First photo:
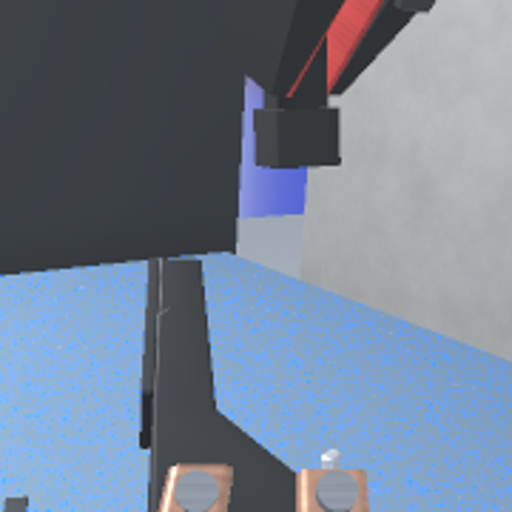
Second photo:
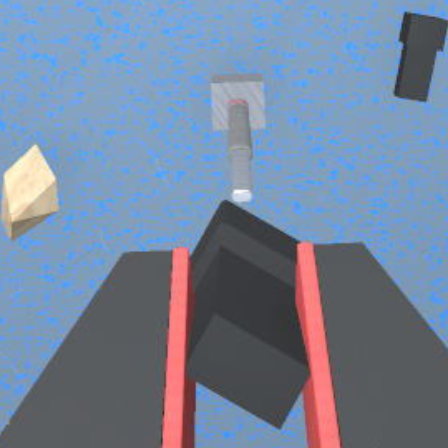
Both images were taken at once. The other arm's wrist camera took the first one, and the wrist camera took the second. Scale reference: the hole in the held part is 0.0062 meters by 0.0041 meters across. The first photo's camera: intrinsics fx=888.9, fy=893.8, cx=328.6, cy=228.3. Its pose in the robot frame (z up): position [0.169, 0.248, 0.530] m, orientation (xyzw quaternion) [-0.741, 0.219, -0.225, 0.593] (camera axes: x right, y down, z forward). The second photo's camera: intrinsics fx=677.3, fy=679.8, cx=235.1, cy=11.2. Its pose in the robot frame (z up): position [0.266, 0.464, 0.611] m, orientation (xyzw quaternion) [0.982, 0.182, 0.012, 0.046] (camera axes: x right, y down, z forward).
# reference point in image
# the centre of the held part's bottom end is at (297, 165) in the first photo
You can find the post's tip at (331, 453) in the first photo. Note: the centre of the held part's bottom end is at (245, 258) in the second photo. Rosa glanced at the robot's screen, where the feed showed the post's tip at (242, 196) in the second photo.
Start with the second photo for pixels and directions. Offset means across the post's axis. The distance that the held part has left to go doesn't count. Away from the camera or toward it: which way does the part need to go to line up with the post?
away
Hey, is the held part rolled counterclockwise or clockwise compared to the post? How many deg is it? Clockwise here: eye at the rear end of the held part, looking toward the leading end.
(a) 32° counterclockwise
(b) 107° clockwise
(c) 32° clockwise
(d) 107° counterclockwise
c
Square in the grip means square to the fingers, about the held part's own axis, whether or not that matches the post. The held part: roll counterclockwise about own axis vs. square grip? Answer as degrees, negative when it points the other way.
-32
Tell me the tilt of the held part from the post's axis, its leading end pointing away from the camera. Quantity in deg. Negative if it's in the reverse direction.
6
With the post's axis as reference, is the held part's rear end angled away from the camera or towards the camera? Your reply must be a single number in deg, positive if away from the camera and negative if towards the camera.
-6
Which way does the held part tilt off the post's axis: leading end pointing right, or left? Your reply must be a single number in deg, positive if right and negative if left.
0
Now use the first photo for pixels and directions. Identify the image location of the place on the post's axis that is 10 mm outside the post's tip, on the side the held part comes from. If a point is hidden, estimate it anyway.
(334, 414)
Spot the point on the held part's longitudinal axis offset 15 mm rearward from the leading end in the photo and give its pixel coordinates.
(295, 100)
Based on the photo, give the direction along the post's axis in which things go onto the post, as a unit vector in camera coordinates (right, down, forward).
[-0.07, 0.98, 0.19]
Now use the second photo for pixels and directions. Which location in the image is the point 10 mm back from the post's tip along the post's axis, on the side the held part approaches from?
(242, 211)
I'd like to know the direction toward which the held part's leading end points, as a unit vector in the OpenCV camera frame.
[0.01, 0.01, 1.00]
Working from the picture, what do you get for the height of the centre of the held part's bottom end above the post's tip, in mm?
67.2 mm
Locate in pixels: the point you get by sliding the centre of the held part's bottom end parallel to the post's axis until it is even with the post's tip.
(239, 142)
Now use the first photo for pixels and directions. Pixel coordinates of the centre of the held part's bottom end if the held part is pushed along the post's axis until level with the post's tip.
(279, 436)
